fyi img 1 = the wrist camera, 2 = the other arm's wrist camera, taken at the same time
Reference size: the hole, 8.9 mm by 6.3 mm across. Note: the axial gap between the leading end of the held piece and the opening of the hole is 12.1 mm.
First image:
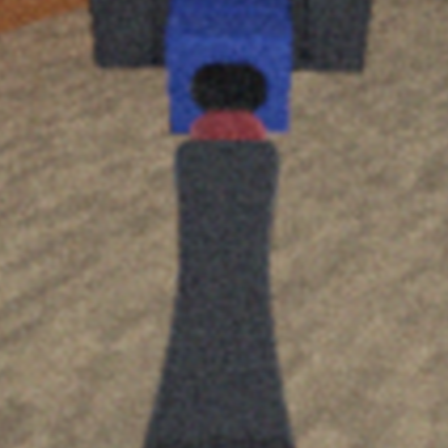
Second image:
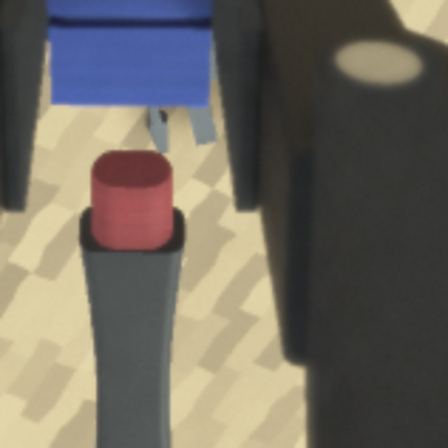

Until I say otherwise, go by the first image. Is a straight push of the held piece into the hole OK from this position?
Yes. It's lined up and straight, so guide it straight in.
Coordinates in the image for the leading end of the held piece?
(227, 134)
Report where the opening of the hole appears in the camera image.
(228, 88)
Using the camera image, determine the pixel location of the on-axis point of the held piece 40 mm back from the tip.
(221, 361)
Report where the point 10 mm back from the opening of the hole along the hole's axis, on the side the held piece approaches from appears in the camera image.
(227, 126)
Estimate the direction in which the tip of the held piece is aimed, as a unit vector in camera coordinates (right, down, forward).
[0.02, -0.60, 0.80]
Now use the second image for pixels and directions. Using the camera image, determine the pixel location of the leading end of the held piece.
(131, 168)
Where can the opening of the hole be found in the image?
(131, 67)
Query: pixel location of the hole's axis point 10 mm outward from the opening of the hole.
(131, 151)
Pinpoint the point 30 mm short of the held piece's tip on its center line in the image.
(133, 383)
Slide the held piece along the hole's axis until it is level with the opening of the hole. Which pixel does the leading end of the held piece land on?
(131, 67)
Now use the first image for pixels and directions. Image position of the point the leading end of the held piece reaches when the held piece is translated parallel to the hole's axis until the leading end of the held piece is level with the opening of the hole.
(228, 88)
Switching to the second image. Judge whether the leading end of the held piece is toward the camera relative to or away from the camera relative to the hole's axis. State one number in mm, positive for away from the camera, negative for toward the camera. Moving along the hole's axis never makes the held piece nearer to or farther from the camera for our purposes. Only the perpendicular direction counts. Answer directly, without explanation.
0
